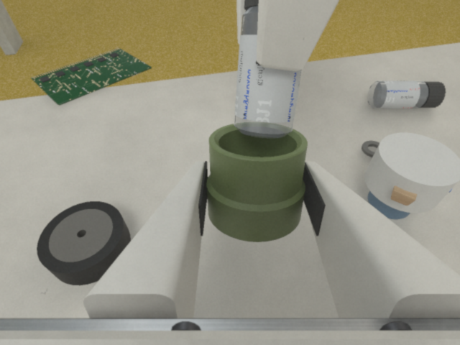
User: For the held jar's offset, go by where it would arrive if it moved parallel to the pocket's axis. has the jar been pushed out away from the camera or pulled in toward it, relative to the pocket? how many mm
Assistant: pushed out away from the camera, 2.6 mm

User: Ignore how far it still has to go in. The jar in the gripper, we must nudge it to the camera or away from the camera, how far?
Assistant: To the camera, 2.6 mm.

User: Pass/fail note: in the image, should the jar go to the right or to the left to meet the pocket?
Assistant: To the left

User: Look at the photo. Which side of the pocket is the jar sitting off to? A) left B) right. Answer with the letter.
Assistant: B

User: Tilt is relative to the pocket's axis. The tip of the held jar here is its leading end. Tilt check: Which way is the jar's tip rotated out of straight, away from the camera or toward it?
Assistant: The tip is rotated 8° toward the camera.

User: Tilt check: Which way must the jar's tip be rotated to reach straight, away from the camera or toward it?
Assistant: The tip must be rotated 8° away from the camera.

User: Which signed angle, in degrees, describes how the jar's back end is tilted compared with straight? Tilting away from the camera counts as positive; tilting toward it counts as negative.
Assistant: +8°

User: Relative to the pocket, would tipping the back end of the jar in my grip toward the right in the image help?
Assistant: No
